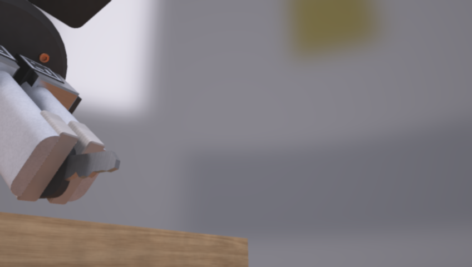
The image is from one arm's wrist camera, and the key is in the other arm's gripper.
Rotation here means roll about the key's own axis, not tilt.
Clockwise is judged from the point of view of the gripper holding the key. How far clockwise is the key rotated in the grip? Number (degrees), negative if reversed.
-6

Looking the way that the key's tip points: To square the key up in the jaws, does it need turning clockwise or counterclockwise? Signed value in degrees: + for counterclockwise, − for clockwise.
-6

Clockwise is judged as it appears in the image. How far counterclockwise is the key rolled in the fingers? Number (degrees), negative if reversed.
-6

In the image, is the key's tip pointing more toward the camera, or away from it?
Toward
